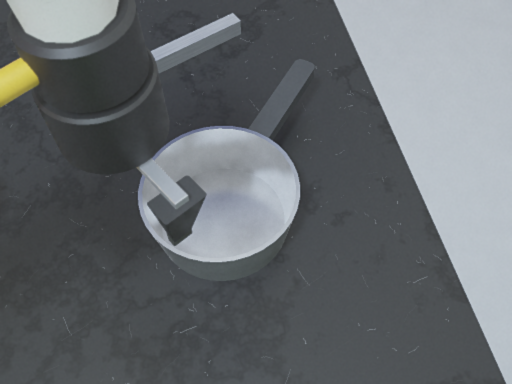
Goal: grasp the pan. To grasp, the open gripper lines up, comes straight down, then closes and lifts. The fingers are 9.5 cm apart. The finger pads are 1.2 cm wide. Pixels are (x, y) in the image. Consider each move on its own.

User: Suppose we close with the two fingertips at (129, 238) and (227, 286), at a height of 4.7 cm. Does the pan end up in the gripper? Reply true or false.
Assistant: false

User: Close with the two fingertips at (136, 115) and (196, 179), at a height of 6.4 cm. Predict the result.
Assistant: The fingers miss it, and close on air.
